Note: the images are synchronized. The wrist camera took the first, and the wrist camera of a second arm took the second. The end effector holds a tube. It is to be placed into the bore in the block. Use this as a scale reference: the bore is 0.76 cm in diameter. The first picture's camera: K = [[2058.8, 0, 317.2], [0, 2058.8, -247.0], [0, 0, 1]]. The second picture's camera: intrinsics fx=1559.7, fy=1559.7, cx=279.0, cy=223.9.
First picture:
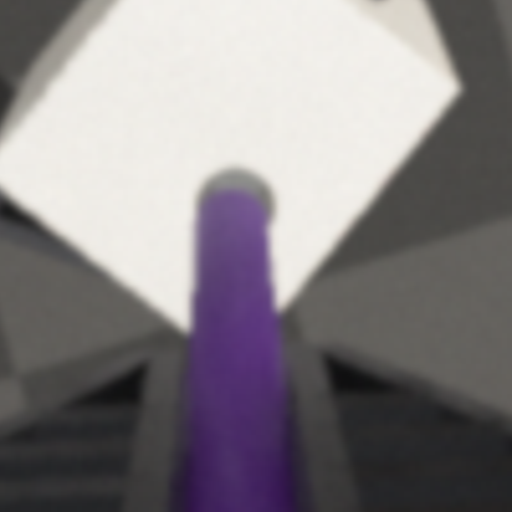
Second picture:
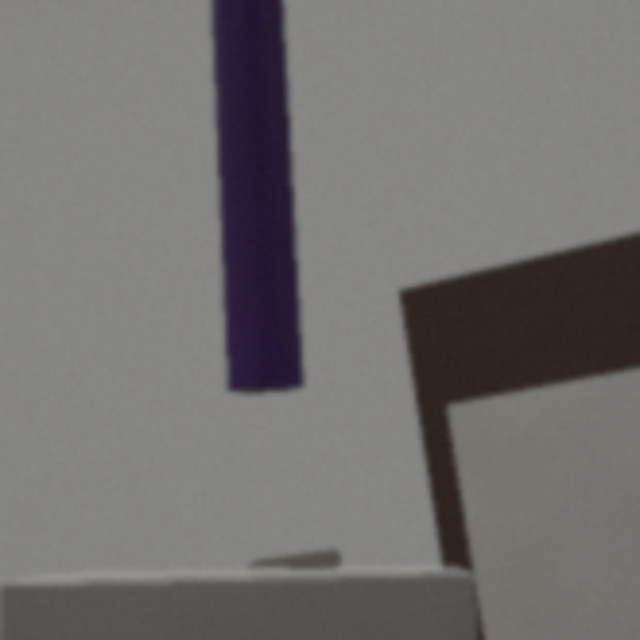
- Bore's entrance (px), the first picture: (235, 207)
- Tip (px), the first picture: (231, 226)
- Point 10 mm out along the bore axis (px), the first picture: (233, 240)
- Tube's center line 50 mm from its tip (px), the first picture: (238, 462)
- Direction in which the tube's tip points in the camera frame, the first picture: [-0.05, -0.05, 1.00]
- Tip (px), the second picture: (265, 388)
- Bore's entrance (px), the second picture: (294, 569)
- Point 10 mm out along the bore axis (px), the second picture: (291, 448)
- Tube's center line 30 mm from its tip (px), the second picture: (249, 47)
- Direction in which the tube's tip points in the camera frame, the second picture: [0.05, 0.98, -0.21]
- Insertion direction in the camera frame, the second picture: [0.02, 0.98, -0.20]
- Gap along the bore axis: 14.9 mm
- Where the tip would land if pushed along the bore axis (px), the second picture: (269, 570)
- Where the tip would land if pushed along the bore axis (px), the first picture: (233, 178)

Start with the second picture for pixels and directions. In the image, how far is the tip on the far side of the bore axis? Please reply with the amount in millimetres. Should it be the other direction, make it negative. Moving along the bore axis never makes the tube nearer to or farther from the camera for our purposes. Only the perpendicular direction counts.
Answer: -1.9

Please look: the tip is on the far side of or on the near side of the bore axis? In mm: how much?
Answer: Near side, 1.9 mm

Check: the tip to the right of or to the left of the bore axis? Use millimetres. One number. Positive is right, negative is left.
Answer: -2.0

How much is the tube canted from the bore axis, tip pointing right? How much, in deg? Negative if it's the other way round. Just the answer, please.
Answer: 1.6

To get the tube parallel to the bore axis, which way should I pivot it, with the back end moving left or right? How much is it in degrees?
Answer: Right, 1.6°

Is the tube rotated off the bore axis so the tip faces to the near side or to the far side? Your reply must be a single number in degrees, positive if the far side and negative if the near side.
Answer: -0.6

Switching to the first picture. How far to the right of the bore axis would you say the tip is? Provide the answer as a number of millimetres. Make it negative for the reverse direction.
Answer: -0.3
